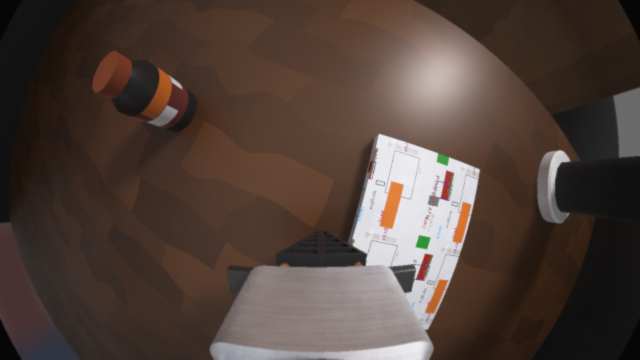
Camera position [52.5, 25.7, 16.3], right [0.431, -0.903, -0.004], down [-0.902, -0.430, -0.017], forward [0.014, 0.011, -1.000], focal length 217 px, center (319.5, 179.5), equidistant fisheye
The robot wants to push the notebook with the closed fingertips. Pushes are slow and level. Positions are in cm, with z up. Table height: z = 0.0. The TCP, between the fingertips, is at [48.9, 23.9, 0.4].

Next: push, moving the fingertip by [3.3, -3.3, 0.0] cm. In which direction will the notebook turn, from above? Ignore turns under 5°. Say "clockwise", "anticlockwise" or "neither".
clockwise

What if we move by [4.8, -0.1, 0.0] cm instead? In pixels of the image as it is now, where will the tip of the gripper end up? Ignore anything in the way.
[350, 180]

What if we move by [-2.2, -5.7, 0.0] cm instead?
[373, 288]

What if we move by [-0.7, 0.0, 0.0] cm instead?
[317, 246]
